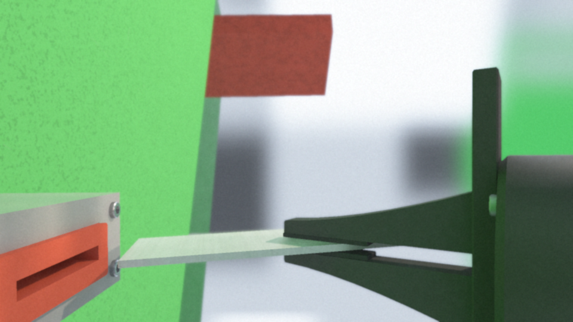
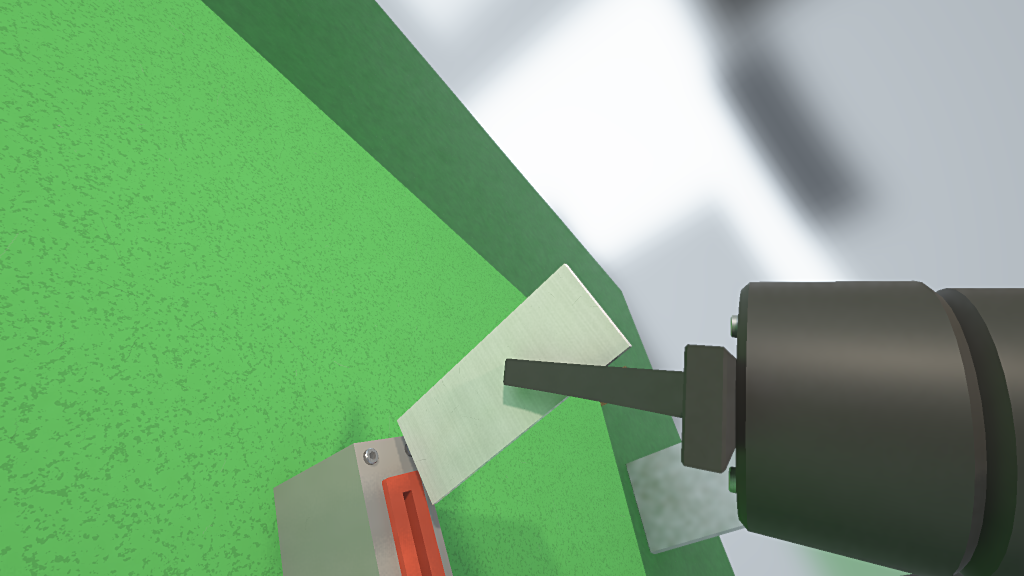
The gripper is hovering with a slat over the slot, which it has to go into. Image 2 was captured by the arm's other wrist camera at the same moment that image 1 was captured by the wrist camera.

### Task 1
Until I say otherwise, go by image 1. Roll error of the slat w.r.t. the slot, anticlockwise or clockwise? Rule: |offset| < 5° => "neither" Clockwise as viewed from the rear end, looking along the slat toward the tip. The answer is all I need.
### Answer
neither
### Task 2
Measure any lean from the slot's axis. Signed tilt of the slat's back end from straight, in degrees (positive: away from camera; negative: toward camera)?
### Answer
+11°
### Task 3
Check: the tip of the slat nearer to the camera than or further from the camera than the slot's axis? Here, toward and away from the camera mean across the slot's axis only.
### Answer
further
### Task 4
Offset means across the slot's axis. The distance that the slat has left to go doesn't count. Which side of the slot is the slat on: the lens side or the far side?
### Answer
the far side
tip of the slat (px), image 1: (129, 251)
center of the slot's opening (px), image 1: (64, 268)
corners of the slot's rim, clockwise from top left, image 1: (16, 281), (98, 245), (98, 259), (16, 302)
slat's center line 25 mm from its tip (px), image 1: (208, 245)
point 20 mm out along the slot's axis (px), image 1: (143, 268)
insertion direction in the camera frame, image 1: [-1.00, 0.01, 0.01]
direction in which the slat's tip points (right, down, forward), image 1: [-0.98, 0.03, -0.19]
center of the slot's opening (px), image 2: (419, 545)
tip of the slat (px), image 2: (415, 460)
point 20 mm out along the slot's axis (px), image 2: (463, 528)
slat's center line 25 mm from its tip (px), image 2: (460, 420)
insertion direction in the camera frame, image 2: [-0.79, 0.50, 0.37]
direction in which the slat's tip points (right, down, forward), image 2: [-0.69, 0.66, 0.30]
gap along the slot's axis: 5.7 mm
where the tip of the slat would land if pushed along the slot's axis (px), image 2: (404, 465)
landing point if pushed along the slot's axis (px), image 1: (111, 251)
